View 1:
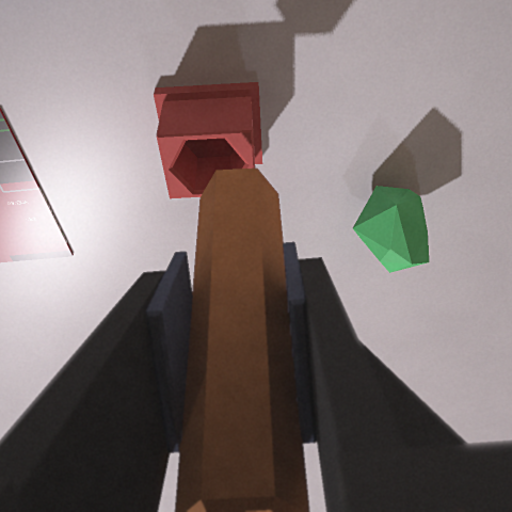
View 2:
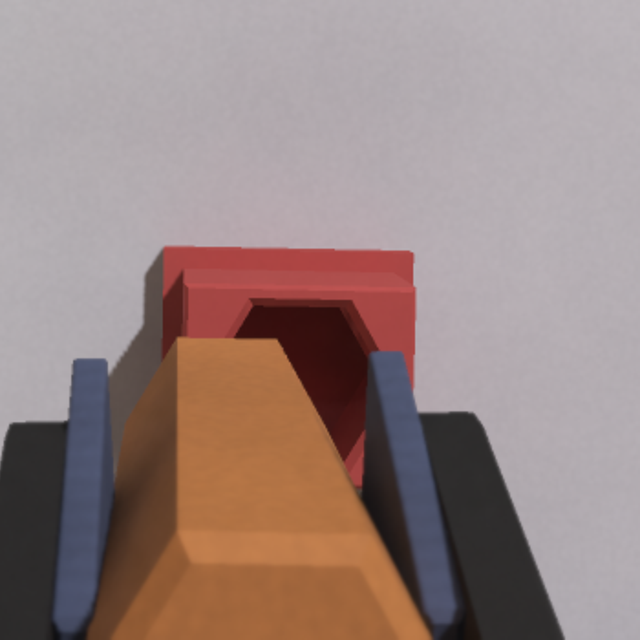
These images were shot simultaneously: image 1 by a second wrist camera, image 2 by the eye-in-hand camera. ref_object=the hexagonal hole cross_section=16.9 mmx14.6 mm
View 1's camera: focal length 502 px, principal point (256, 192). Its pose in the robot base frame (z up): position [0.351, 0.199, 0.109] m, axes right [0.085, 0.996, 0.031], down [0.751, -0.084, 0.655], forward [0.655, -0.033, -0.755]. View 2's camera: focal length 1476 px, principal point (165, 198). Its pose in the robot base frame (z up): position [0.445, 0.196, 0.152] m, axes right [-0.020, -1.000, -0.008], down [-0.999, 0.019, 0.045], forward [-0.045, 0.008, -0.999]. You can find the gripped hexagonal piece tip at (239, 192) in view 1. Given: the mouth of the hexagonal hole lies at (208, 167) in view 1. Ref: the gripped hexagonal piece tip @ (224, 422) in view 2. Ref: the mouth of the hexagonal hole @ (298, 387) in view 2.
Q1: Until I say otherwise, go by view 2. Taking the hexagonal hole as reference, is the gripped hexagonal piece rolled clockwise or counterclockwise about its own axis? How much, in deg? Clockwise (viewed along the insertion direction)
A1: 0°

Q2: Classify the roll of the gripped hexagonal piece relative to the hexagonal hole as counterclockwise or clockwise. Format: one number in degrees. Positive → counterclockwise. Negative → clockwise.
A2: 0

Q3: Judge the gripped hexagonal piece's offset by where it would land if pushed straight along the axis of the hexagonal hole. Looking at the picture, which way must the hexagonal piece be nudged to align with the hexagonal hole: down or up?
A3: Up
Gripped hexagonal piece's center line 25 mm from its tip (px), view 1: (240, 286)
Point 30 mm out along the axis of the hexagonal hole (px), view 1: (202, 267)
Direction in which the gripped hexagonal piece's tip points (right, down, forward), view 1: [-0.03, -0.66, 0.75]
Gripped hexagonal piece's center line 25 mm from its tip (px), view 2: (236, 495)
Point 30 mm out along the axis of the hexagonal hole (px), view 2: (333, 461)
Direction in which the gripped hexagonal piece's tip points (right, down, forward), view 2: [0.01, -0.05, 1.00]
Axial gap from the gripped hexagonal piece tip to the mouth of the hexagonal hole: 10.8 mm
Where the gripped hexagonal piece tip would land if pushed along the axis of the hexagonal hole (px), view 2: (220, 398)
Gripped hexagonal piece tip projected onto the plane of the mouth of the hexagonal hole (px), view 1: (238, 161)
